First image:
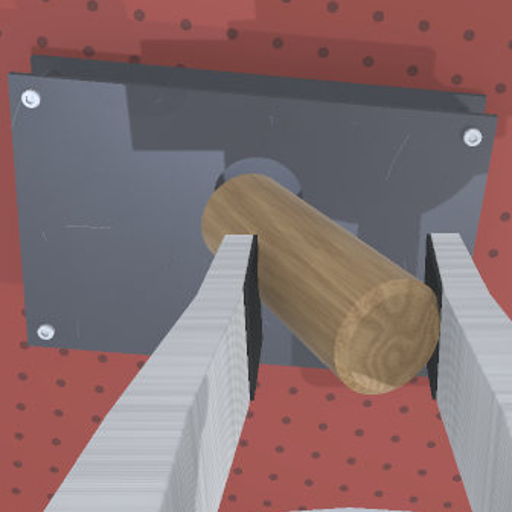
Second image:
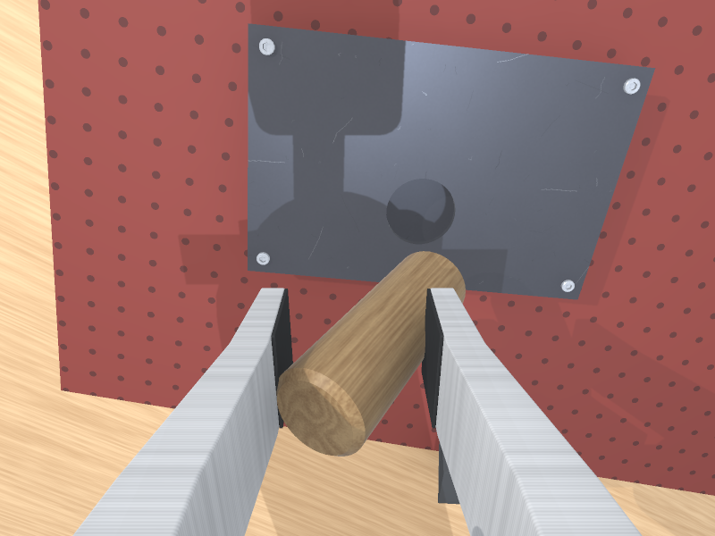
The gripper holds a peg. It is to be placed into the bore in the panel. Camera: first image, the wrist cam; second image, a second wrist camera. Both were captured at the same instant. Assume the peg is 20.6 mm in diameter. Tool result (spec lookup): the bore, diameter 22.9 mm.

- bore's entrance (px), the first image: (258, 199)
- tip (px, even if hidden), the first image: (243, 216)
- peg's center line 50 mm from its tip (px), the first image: (363, 316)
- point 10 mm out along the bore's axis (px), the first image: (254, 215)
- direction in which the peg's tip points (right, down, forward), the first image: [-0.49, -0.33, 0.81]
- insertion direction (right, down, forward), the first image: [0.01, -0.42, 0.91]
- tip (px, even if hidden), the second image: (432, 282)
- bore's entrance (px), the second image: (420, 212)
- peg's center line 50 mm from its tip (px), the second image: (340, 388)
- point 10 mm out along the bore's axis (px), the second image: (424, 222)
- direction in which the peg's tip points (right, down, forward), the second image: [0.49, -0.41, 0.77]
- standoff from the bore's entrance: 31.6 mm
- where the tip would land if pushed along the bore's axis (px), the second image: (419, 240)
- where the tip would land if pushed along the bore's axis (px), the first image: (255, 162)

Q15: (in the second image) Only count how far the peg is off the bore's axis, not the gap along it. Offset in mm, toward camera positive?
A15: -9.4 mm

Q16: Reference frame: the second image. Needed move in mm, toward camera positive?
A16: 9.4 mm

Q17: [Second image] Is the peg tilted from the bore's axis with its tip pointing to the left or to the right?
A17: right

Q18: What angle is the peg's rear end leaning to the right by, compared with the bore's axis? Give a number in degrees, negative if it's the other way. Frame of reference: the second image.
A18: -29

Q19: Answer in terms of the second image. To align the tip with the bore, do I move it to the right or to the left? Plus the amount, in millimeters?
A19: right, 3.3 mm

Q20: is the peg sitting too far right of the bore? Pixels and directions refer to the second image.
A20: no
